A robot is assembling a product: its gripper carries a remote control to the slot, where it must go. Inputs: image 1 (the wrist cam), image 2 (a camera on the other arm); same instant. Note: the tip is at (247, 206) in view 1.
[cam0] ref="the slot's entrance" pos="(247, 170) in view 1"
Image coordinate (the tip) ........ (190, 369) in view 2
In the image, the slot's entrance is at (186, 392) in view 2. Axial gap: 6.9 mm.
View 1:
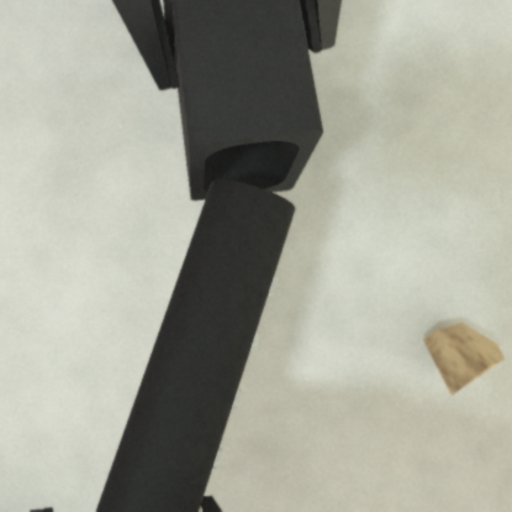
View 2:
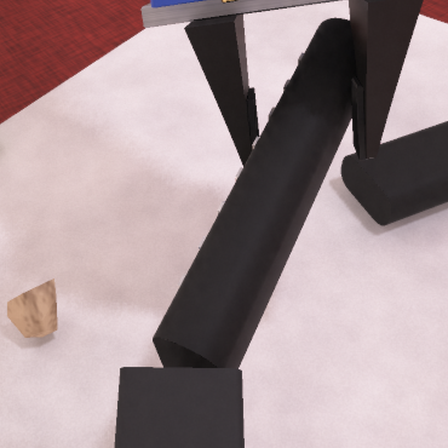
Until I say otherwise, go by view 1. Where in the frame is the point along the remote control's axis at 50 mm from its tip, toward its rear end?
(175, 419)
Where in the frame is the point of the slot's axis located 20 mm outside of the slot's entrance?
(260, 258)
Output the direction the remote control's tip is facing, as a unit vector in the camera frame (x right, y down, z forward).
[0.35, -0.92, 0.19]
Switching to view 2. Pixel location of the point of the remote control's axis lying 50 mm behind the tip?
(266, 213)
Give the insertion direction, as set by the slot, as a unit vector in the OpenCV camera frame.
[-0.04, 0.85, -0.53]
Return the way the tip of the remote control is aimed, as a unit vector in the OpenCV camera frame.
[-0.47, 0.77, -0.44]
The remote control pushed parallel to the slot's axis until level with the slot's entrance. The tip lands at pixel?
(189, 397)
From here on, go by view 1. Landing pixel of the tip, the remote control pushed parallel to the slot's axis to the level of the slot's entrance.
(243, 178)
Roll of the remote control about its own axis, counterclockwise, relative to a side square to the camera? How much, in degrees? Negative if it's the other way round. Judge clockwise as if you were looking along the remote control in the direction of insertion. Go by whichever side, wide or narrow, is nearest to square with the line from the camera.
-2
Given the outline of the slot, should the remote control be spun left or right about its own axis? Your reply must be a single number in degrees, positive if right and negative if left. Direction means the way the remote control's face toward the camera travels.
-2
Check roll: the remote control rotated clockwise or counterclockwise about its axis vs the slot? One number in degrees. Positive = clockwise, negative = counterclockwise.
+2
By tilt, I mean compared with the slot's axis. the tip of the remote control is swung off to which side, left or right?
right
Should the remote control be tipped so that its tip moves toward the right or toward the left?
Its tip should move toward the left.
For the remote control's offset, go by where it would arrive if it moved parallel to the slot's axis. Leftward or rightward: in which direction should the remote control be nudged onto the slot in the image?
Rightward
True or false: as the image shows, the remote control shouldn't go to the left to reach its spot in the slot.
True
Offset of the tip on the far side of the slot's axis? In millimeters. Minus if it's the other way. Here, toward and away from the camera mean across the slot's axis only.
+6
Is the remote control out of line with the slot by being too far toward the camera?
No
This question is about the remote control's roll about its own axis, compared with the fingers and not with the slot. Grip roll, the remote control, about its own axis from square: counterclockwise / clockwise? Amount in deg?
counterclockwise, 6°
